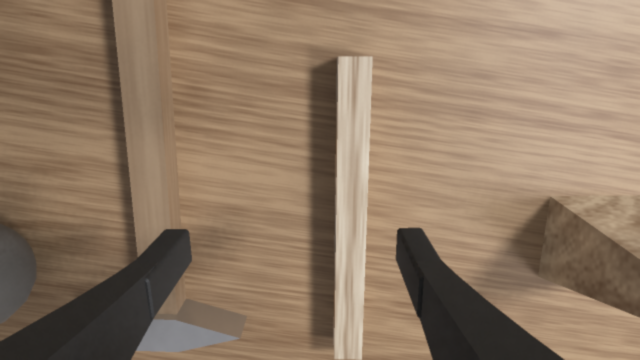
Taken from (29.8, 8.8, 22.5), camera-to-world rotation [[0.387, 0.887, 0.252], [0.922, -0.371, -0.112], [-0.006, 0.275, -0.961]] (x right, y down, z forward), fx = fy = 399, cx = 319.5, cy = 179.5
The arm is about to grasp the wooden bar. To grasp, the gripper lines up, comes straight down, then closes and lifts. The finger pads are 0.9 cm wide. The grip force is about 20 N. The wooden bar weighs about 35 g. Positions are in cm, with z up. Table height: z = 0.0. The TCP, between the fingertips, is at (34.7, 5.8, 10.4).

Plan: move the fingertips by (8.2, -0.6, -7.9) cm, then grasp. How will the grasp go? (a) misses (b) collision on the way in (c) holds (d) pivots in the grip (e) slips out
a

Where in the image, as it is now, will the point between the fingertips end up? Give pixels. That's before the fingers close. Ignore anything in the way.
(350, 310)

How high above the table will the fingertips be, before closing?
2.5 cm
